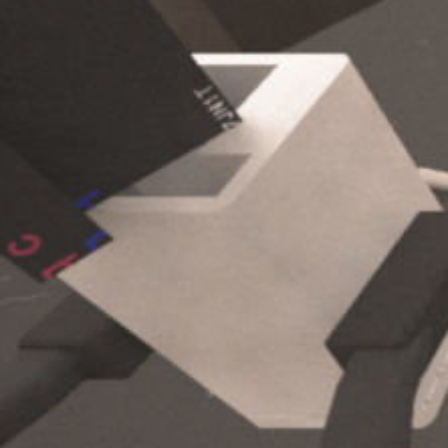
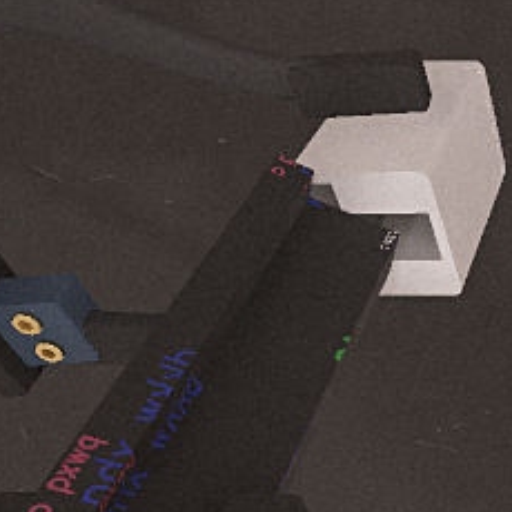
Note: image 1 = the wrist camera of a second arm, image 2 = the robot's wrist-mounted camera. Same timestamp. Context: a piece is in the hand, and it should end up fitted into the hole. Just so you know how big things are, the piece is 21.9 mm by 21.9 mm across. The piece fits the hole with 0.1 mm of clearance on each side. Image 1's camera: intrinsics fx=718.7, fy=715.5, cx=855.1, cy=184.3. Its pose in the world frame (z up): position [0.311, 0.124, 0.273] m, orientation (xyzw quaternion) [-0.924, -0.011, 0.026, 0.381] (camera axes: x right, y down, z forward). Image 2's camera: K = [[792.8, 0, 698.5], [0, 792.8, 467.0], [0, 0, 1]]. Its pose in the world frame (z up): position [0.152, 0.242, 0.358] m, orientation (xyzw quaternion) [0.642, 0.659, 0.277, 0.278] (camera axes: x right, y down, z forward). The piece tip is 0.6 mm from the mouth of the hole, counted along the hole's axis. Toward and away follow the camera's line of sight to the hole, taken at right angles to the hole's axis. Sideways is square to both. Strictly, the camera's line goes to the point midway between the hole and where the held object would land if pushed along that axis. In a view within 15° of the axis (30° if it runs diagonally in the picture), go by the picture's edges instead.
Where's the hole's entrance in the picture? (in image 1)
(178, 123)
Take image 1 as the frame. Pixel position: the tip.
(108, 165)
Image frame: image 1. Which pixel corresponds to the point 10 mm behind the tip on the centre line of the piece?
(30, 90)
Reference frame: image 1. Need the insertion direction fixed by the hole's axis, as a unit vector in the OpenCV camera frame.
[0.00, 0.69, 0.72]
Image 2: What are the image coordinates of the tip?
(335, 229)
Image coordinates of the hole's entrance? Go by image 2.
(377, 237)
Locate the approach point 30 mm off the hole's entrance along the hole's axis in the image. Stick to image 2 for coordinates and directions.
(324, 340)
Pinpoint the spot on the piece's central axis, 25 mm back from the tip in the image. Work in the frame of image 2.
(285, 317)
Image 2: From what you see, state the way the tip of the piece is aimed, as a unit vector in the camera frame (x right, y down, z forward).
[0.04, -0.77, 0.63]
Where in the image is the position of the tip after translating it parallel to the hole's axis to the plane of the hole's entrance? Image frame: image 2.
(336, 227)
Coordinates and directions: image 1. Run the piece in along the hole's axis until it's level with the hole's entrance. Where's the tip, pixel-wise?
(112, 169)
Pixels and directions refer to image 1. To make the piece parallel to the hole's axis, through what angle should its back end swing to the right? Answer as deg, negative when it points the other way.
-1
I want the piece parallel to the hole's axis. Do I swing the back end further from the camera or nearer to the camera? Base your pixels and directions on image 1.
Further
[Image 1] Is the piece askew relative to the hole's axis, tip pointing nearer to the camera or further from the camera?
Further
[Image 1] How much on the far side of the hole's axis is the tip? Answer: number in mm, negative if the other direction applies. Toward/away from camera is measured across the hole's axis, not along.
-2.6
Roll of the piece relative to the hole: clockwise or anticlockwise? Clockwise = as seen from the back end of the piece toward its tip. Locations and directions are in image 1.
Clockwise
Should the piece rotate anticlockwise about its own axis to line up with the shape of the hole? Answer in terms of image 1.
Yes
